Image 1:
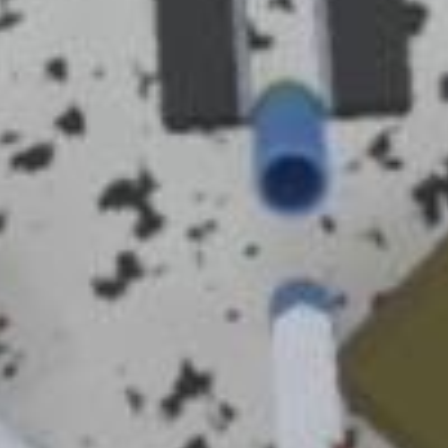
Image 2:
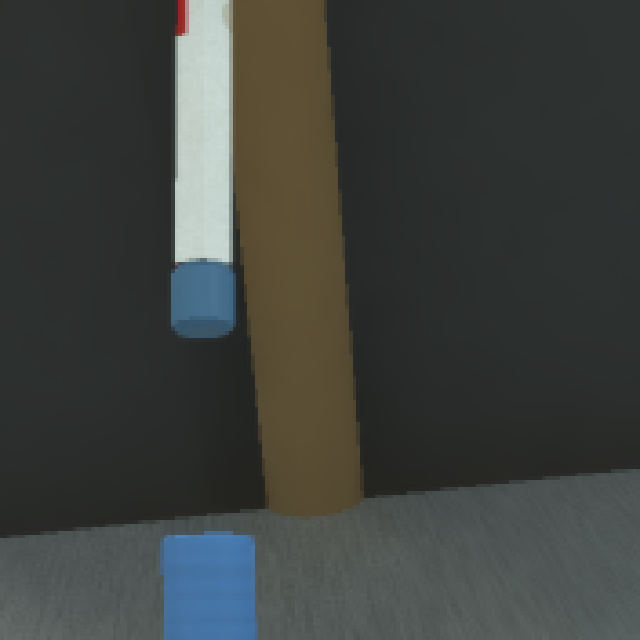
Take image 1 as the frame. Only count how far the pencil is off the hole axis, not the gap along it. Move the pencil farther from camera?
No
